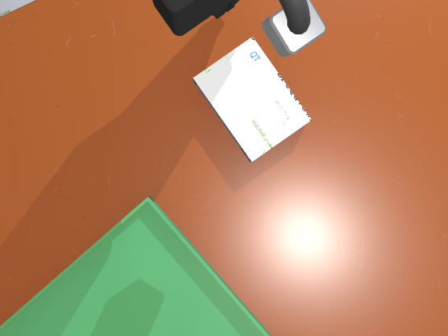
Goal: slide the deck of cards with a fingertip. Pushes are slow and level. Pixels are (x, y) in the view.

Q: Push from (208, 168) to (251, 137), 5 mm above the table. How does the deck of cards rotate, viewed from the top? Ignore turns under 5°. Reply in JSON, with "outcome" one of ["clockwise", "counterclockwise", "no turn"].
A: {"outcome": "counterclockwise"}
